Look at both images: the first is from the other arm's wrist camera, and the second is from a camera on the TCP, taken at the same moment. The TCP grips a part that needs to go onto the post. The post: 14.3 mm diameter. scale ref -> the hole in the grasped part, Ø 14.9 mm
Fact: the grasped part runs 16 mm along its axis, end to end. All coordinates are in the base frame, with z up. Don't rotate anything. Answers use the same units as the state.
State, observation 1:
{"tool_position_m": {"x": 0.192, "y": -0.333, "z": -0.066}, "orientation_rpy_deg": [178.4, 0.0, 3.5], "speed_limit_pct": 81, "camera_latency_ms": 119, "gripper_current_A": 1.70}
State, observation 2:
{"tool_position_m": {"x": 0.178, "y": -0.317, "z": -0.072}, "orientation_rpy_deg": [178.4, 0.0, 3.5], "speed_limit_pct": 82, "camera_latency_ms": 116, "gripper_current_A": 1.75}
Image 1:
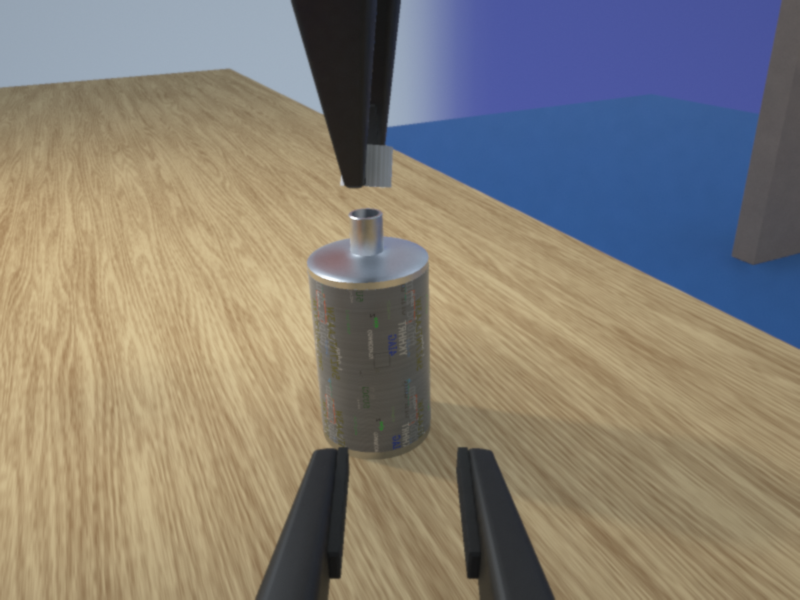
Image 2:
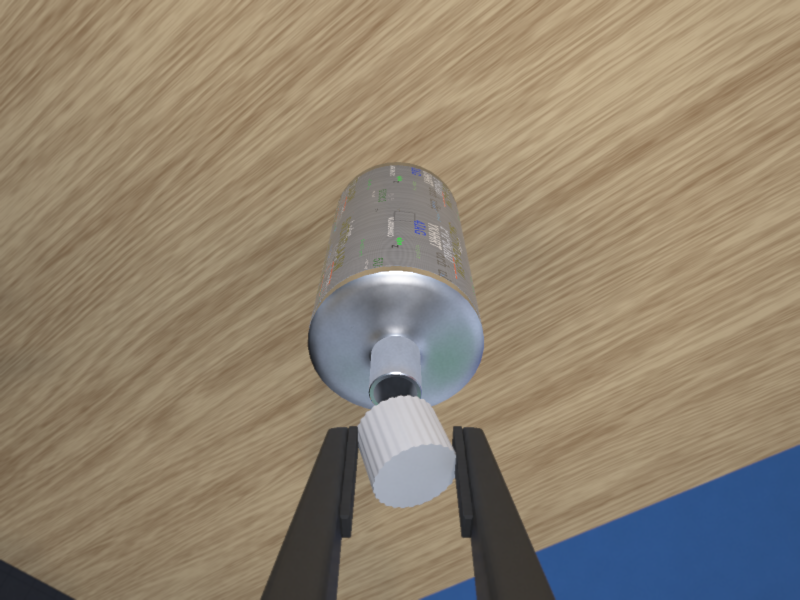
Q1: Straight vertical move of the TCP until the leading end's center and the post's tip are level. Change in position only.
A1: {"x": 0.000, "y": 0.000, "z": -0.011}

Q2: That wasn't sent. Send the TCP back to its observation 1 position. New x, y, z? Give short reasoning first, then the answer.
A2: Now at {"x": 0.178, "y": -0.317, "z": -0.072}
Move by {"x": 0.014, "y": -0.016, "z": 0.006}
x: 0.178 + 0.014 = 0.192
y: -0.317 - 0.016 = -0.333
z: -0.072 + 0.006 = -0.066
=> {"x": 0.192, "y": -0.333, "z": -0.066}
